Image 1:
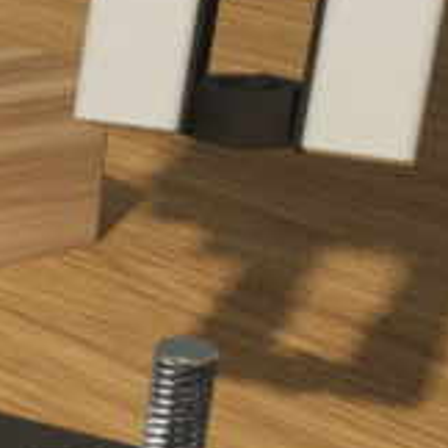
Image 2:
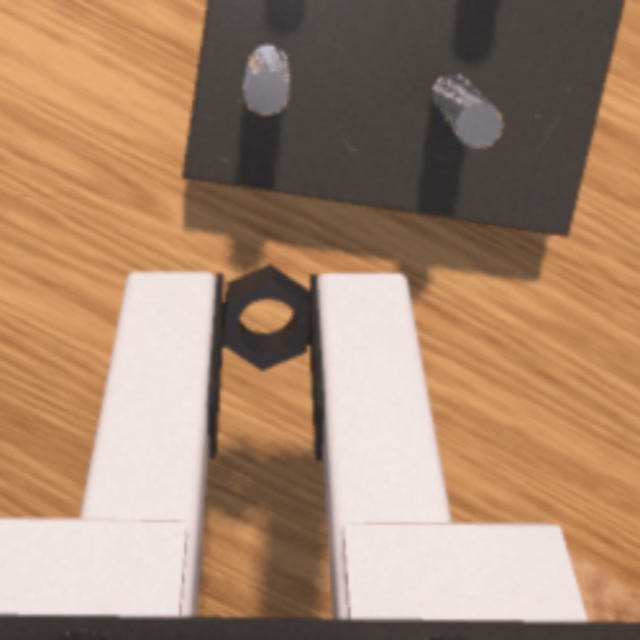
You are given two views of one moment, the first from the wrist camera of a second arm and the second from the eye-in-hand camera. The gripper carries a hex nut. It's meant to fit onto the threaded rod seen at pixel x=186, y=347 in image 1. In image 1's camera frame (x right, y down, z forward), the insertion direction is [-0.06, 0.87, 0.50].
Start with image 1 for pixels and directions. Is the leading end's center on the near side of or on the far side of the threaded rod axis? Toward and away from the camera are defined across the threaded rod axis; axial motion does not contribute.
Far side
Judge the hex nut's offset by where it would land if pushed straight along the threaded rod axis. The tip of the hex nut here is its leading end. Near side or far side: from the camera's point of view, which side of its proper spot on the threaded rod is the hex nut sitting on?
Far side
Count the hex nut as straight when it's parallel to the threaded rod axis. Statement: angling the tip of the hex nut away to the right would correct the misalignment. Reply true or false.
false
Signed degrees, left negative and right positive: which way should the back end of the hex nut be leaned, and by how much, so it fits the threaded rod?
+4°
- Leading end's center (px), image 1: (245, 137)
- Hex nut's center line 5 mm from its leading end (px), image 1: (248, 98)
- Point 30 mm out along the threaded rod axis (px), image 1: (219, 94)
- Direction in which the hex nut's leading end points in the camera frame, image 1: [0.00, 0.88, 0.47]
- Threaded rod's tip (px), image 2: (266, 93)
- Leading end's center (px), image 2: (265, 306)
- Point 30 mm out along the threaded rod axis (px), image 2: (264, 139)
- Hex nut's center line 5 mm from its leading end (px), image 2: (266, 321)
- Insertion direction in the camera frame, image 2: [0.02, -0.22, 0.98]
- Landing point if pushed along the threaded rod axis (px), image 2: (266, 263)
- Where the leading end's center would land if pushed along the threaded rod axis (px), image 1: (227, 268)
